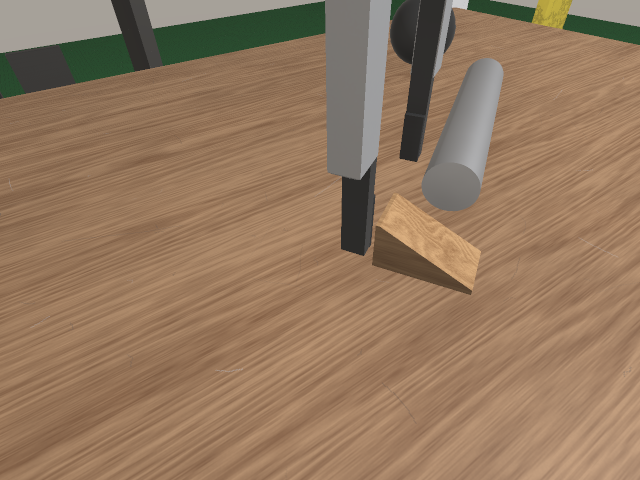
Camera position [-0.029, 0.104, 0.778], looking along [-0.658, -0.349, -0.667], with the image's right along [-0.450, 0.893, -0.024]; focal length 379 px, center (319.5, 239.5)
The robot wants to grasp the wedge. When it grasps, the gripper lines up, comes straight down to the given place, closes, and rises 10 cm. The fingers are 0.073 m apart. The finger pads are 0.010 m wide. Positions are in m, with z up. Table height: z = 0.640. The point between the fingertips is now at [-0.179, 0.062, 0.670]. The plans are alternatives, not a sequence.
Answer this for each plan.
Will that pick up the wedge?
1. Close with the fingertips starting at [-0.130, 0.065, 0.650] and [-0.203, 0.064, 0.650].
Yes
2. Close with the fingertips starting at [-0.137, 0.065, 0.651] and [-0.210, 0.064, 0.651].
Yes
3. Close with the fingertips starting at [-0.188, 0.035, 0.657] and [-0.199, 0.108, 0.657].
No
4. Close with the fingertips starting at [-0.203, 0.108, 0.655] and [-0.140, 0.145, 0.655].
No
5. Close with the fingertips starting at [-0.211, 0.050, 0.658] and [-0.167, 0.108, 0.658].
No
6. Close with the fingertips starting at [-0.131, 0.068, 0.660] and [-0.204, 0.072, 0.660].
Yes
